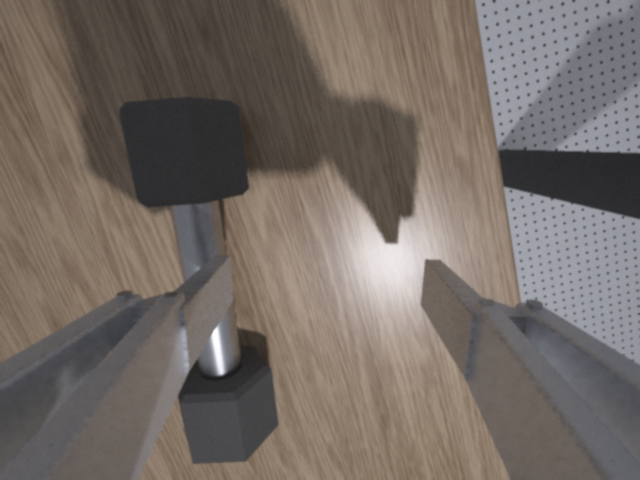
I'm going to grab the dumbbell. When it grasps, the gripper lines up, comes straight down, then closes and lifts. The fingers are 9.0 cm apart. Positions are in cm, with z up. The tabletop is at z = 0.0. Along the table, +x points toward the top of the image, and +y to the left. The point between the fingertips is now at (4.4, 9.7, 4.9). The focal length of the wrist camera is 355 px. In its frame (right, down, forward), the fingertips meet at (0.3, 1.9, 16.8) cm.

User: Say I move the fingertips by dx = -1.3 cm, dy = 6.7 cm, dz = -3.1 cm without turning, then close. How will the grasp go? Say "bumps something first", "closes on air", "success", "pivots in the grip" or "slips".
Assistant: success
